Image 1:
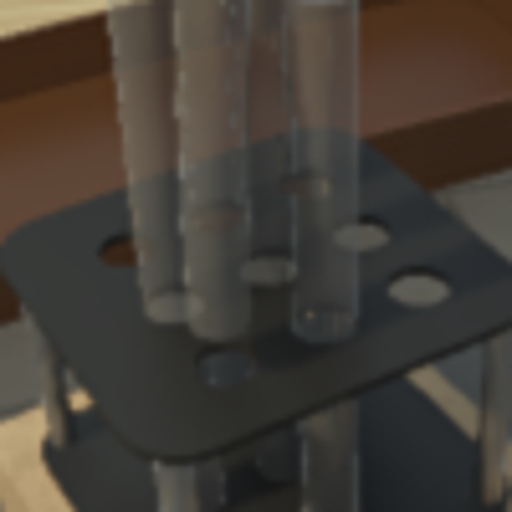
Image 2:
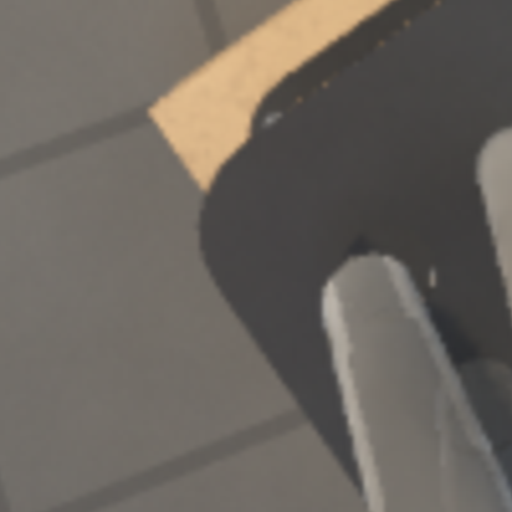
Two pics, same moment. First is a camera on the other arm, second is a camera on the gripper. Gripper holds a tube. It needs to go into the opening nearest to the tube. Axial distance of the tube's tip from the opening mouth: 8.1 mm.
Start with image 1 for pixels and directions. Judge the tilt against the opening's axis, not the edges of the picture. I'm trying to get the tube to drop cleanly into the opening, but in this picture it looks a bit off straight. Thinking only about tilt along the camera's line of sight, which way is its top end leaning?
Away from the camera

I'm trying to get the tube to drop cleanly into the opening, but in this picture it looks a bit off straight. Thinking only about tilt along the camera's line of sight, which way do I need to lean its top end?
Toward the camera

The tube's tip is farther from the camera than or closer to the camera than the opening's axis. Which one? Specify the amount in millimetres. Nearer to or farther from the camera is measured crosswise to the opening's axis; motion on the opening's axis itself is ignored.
2 mm closer

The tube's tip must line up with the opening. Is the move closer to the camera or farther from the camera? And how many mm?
2 mm farther

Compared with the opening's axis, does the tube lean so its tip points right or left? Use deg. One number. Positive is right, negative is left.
-3

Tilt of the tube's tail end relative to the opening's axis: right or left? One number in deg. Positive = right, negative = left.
3

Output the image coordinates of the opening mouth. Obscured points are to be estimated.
(226, 363)

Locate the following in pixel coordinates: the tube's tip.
(220, 325)

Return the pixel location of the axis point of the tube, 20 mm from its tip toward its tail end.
(215, 187)

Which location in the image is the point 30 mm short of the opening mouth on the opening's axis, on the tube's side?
(210, 178)

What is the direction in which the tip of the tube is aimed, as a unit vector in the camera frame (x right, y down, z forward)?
[-0.04, 0.79, 0.61]

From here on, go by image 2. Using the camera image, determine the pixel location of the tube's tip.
(368, 298)

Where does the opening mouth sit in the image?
(388, 273)

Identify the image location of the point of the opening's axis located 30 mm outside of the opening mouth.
(384, 387)

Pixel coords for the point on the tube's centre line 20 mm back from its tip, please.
(397, 381)

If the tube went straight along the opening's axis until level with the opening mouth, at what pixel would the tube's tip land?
(370, 273)

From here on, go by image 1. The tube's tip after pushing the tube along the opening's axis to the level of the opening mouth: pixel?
(224, 371)

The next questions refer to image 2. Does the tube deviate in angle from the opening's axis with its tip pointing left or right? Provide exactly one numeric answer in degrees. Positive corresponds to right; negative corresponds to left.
-8

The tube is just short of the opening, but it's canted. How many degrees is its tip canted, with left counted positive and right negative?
+8°
